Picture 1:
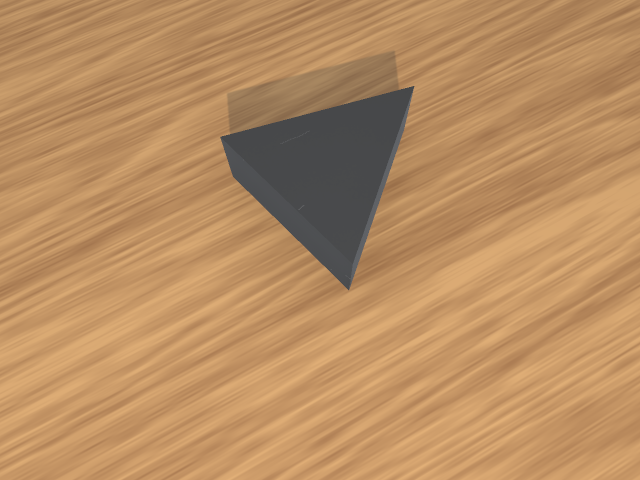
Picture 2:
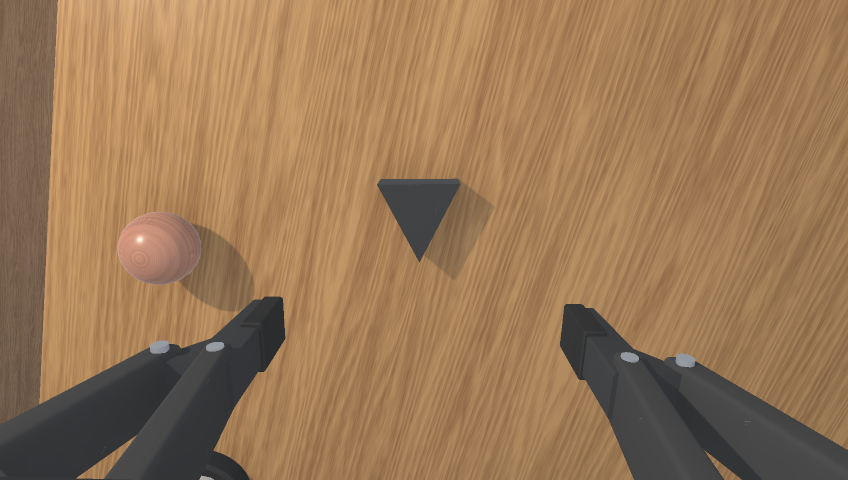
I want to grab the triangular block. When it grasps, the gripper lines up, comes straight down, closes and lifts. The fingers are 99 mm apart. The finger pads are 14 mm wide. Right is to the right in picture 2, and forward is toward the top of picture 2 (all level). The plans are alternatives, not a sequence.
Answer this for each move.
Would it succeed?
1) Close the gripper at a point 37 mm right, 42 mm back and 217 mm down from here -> No.
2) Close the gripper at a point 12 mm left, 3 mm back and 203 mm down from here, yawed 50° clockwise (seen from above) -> Yes.
